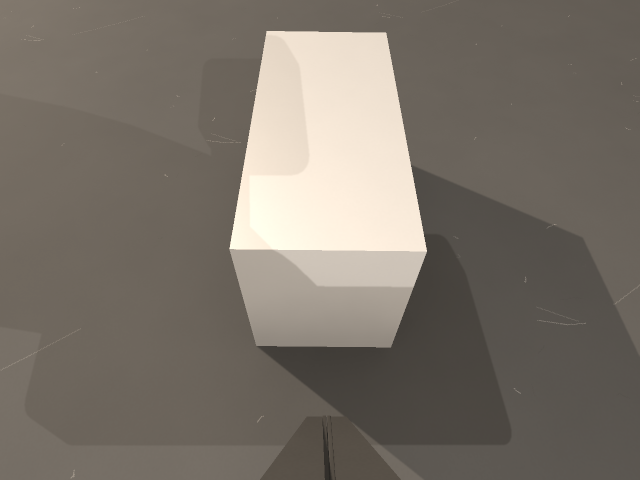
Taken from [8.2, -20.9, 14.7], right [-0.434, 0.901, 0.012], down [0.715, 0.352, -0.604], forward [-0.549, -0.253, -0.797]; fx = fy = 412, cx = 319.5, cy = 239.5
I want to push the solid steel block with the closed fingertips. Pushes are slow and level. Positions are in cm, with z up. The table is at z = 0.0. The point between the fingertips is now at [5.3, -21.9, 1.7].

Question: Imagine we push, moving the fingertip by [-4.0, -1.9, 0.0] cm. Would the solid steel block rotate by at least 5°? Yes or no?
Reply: No
